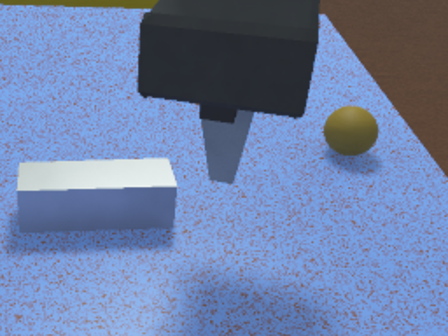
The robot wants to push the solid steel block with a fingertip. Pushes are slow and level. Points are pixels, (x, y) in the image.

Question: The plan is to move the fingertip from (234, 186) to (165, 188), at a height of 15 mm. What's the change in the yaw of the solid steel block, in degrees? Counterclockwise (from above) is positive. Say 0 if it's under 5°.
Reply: 0
